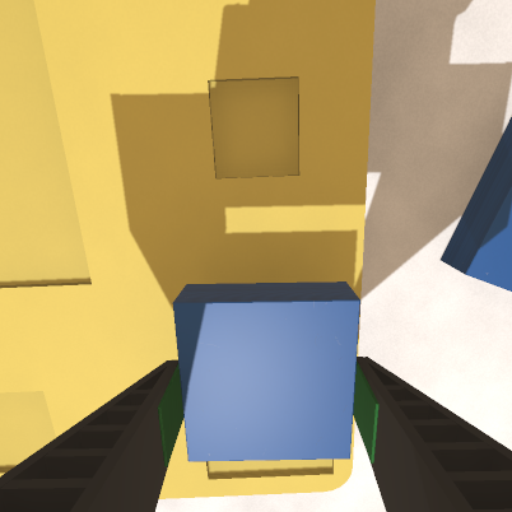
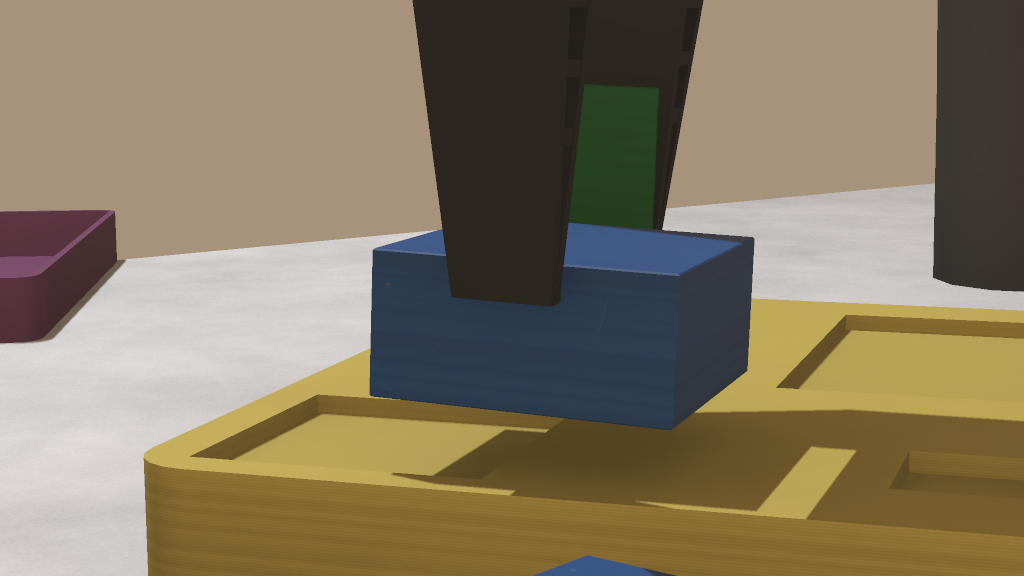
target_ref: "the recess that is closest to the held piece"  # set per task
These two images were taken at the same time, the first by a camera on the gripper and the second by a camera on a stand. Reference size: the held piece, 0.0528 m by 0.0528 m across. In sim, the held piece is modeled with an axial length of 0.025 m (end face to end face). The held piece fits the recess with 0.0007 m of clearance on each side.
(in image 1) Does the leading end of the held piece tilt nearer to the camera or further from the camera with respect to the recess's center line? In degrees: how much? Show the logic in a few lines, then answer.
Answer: Leading end at (267, 357)
20 mm back along its center line: (267, 380)
If it were straight, that would be at (268, 382)
The difference has a component of 2.3 px nearer to the camera
At about 2.86 px/mm, that's 2.3 / 2.86 = 0.8 mm
Its tail end leans asin(0.8 / 20) = 2° that way, so its leading end points further from the camera
Final answer: 2 degrees further

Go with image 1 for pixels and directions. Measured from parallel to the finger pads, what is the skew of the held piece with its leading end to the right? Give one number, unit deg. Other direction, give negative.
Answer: 0

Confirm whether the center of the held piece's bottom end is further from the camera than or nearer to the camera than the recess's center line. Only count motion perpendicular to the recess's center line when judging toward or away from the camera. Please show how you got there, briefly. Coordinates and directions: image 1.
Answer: Image 1: leading end at (267, 357), recess at (268, 423)
Image 2: leading end at (567, 383), recess at (391, 432)
Let g be the gap along the axis, d the offset away from image 1's camera, and s the offset to the right in image 1
s ≈ 0.7 mm
In image 1 it looks -23.2 mm out along the axis: 0.52 g + 0.85 d = -23.2
In image 2 it looks 7.9 mm out along the axis: 0.97 g + 0.09 d - 0.21 s = 7.9
Solving: g = 11.5 mm, d = -34.3 mm
Final answer: nearer

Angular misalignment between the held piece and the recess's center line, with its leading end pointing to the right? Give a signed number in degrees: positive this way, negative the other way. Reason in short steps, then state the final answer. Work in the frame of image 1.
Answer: Leading end at (267, 357)
20 mm back along its center line: (267, 380)
If it were straight, that would be at (268, 382)
The difference has a component of 0.7 px to the left
At about 3.19 px/mm, that's 0.7 / 3.19 = 0.2 mm
Its tail end leans asin(0.2 / 20) = 1° that way, so its leading end points to the right
Final answer: 1
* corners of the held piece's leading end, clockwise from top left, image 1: (186, 283), (346, 281), (338, 421), (198, 424)
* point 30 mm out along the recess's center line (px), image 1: (270, 468)
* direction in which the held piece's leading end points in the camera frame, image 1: [-0.01, -0.39, 0.92]
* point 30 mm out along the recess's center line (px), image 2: (388, 271)
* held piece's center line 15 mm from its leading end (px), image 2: (570, 300)
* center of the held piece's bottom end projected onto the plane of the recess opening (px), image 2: (567, 446)
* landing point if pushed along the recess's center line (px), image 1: (267, 345)

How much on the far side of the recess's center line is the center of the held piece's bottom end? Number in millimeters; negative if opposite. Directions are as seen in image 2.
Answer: -12.3

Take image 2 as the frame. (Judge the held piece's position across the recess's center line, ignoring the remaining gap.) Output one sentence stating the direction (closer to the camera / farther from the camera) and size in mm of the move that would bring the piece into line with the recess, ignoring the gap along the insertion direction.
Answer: Move it 12.3 mm farther from the camera.
